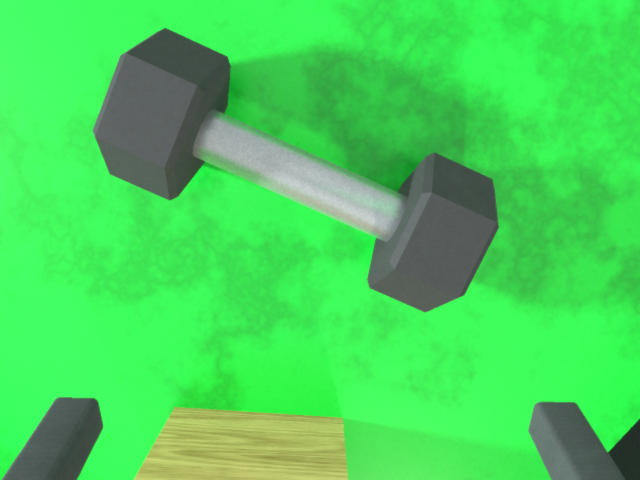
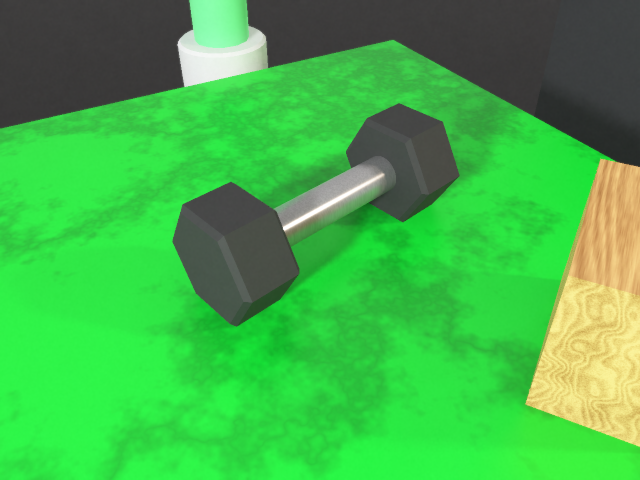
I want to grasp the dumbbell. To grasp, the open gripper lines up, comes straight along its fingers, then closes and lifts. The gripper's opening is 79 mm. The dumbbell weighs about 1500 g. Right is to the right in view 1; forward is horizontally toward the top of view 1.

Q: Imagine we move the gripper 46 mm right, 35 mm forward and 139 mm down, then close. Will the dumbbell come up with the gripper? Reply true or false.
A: false
